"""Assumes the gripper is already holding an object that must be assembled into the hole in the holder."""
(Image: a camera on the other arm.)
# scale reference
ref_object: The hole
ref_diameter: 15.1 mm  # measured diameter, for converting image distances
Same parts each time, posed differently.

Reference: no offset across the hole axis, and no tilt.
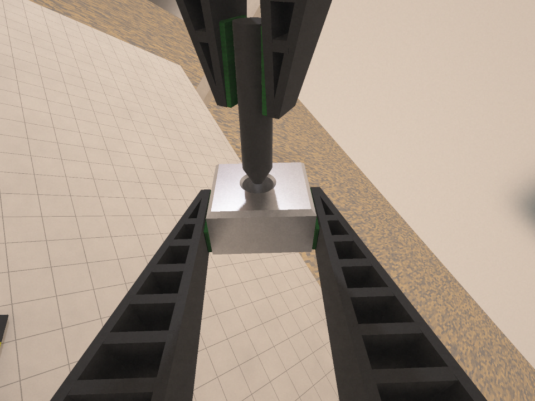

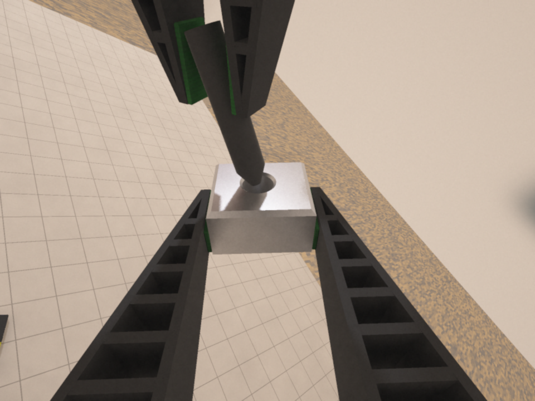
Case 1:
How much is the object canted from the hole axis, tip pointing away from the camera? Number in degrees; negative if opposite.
-9
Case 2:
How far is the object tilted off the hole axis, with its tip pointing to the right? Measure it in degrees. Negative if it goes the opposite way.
15
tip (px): [255, 182]
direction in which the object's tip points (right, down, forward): [0.27, 0.82, 0.50]

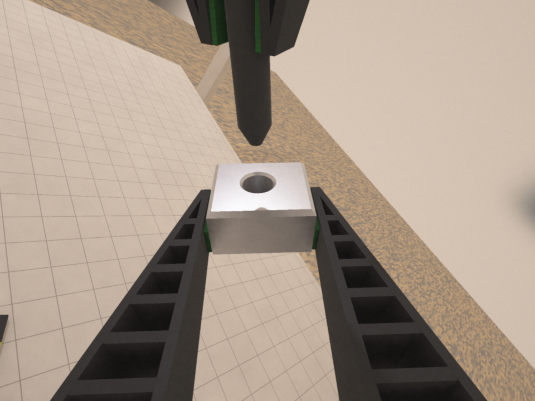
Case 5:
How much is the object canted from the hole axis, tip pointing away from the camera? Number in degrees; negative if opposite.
-1
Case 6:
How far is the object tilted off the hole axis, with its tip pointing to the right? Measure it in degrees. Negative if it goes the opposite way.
2
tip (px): [256, 143]
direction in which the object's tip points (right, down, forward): [0.04, 0.78, 0.62]

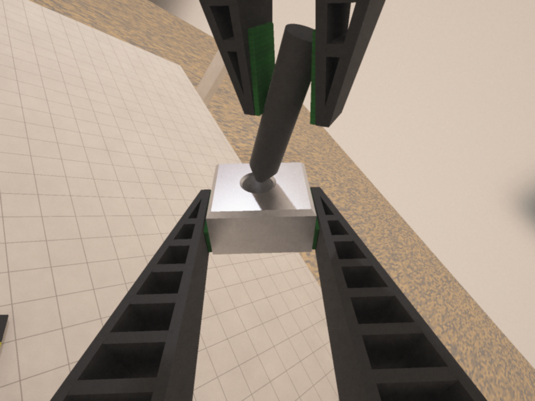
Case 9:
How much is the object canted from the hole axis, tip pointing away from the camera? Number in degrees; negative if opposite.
9
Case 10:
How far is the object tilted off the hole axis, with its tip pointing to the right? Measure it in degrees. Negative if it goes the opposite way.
-14
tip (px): [260, 178]
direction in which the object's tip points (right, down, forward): [-0.24, 0.65, 0.72]

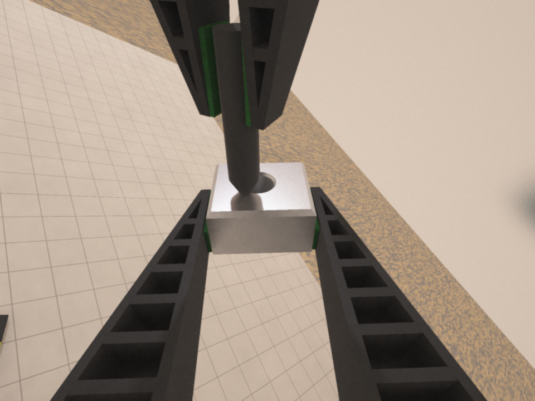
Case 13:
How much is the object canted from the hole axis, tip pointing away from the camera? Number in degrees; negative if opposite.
0
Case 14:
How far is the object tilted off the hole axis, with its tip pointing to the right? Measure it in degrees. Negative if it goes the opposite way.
0
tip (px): [245, 191]
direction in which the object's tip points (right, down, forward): [0.00, 0.77, 0.64]
